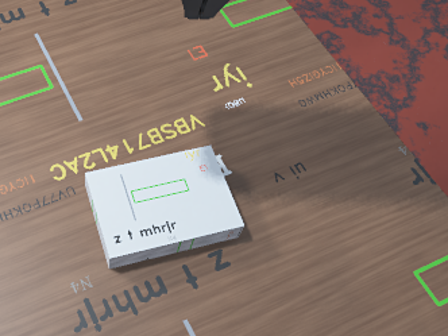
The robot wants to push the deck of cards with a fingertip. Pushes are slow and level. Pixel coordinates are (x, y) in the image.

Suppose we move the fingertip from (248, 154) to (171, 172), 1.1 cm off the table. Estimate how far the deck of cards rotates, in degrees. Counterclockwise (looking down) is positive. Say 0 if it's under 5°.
21
